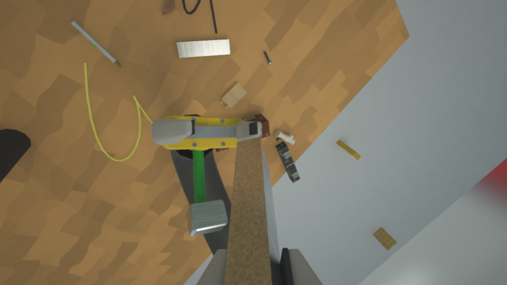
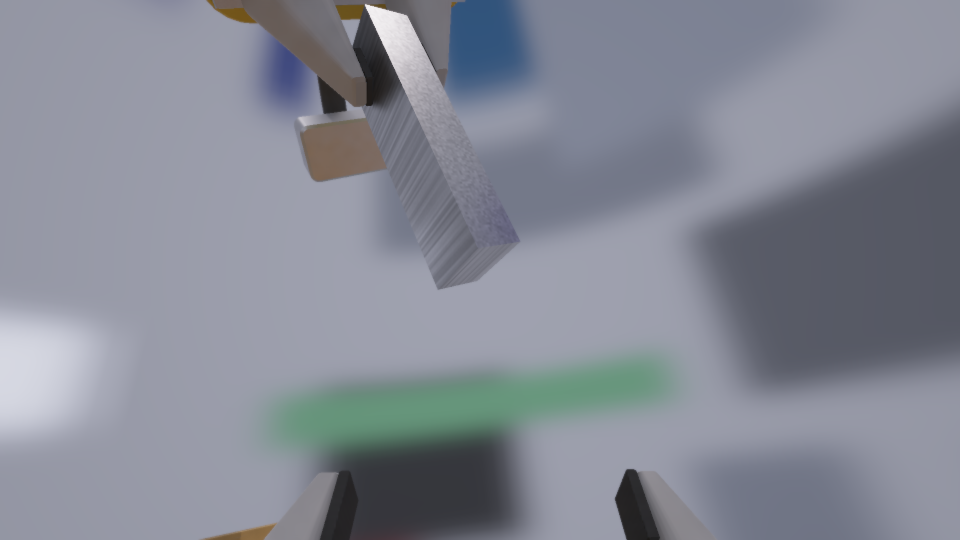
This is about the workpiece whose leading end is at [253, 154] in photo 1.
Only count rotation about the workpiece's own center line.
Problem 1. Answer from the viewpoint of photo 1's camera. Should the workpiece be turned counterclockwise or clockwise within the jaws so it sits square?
Clockwise
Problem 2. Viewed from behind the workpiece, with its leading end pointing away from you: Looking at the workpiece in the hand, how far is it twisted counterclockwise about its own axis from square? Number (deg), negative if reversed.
+16
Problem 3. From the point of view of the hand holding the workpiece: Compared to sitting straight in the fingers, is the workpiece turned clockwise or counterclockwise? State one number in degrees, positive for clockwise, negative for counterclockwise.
-16
